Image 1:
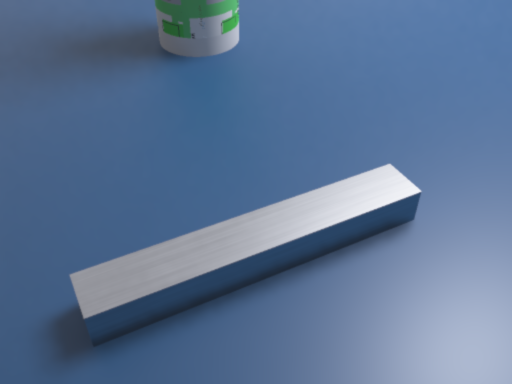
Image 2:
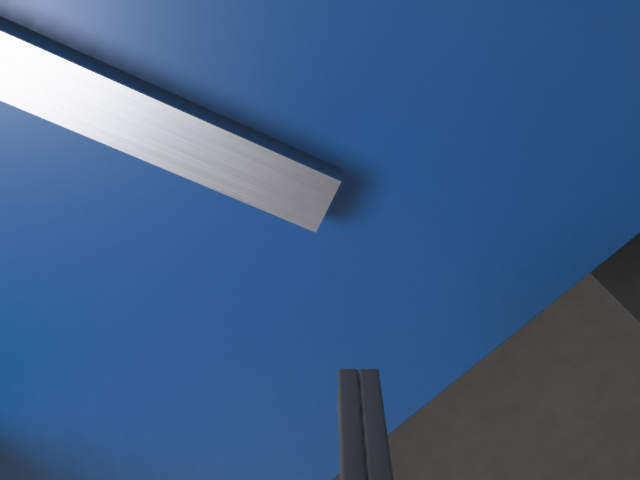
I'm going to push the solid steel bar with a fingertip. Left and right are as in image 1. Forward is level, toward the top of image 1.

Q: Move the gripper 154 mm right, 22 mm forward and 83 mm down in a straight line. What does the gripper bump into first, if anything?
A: Nothing
